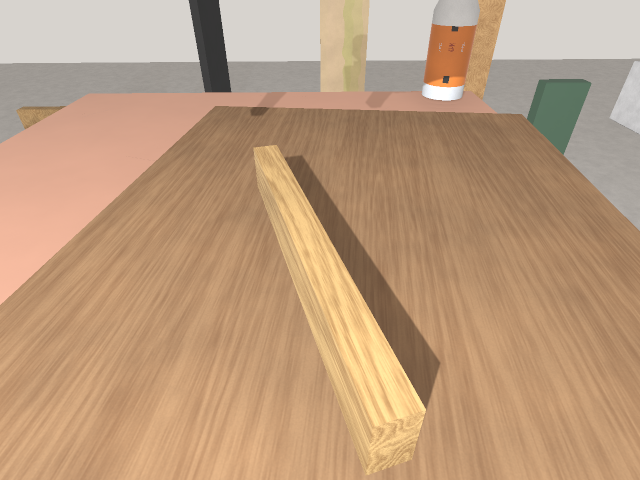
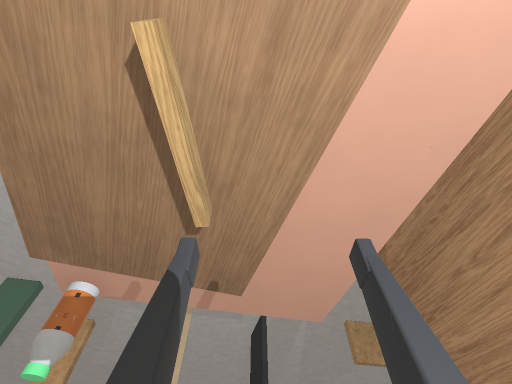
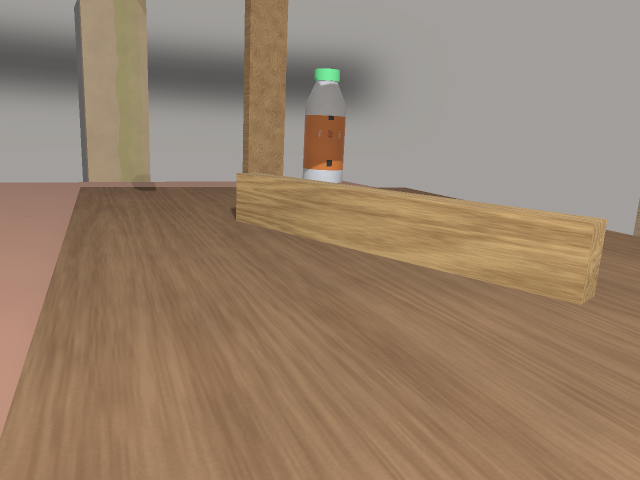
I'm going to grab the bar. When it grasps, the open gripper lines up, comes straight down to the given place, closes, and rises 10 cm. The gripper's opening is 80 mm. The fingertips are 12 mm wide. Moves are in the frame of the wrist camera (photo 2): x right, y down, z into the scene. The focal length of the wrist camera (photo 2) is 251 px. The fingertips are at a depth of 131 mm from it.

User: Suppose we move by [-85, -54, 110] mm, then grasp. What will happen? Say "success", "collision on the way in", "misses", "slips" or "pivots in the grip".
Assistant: misses

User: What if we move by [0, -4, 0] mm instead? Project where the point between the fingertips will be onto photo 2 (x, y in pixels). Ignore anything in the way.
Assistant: [274, 239]

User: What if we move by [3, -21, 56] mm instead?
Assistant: [272, 203]

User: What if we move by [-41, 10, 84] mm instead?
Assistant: [219, 237]
